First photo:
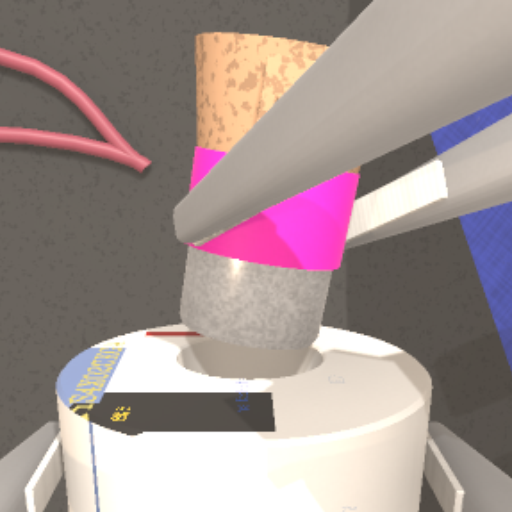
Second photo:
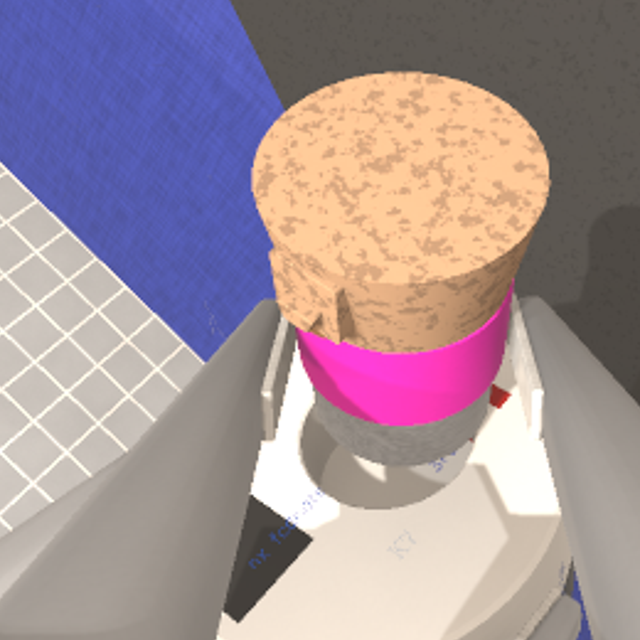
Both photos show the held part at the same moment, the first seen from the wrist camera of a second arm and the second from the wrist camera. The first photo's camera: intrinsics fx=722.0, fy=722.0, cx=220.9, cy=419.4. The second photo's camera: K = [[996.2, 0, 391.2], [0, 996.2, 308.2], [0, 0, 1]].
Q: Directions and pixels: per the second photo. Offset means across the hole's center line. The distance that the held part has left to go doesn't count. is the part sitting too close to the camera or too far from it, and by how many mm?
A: too far from the camera, 3.5 mm
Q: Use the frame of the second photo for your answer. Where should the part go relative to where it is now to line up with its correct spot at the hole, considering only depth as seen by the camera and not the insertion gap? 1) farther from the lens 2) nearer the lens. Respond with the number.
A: 2
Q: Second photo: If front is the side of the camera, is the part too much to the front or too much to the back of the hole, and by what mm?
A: Too much to the back, 3.5 mm.
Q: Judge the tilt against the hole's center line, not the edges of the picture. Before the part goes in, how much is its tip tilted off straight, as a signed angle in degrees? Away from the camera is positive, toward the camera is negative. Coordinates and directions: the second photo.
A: +6°
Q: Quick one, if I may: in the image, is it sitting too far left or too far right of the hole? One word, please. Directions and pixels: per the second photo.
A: right
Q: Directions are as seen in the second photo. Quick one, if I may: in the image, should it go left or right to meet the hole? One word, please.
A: left
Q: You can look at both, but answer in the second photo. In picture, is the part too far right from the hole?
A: Yes
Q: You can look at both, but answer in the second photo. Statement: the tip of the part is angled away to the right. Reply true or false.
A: false
